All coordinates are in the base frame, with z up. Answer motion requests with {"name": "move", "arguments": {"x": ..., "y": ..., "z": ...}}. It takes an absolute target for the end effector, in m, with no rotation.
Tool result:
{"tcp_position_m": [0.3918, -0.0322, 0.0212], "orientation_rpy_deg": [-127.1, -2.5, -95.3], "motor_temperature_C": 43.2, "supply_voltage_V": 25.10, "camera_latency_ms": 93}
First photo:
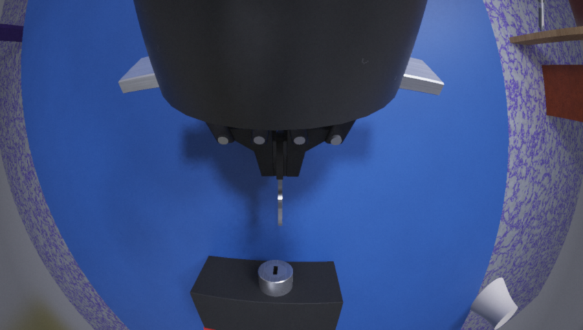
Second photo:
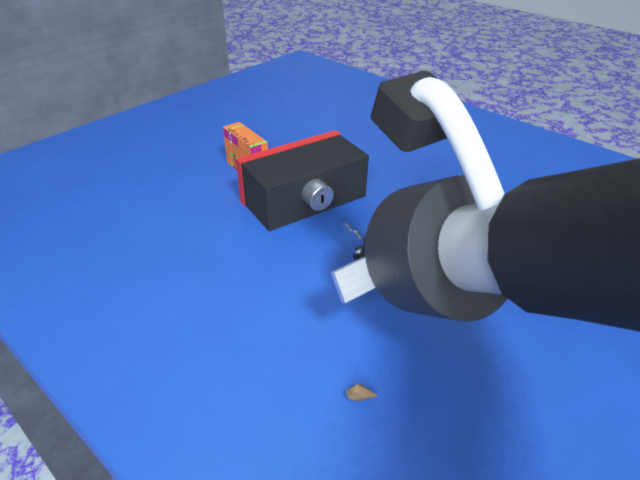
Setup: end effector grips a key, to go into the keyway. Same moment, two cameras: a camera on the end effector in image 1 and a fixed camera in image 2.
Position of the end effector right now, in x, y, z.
[0.3918, -0.0322, 0.0212]

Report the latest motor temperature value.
43.2 C
